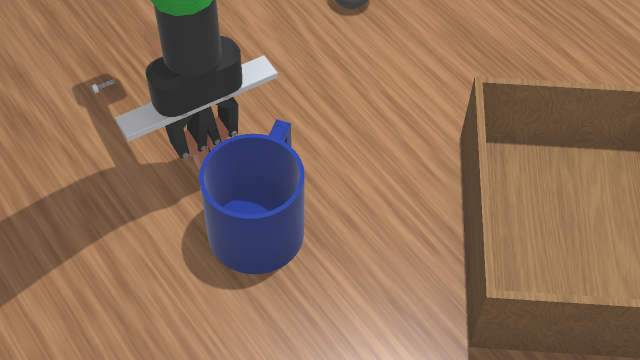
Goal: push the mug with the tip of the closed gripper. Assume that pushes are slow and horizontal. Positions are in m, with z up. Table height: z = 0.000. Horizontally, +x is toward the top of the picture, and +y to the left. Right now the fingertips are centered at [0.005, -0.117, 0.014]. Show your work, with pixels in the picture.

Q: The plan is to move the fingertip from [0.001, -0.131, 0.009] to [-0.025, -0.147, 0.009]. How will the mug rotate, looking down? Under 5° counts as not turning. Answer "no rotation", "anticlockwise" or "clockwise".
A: Center of mass: [257, 203]
Path: [225, 173] to [243, 200]
Looking along the push, its line passes 0.001 m right of the center of mass.
That leaves almost no lever to turn it.
Answer: no rotation
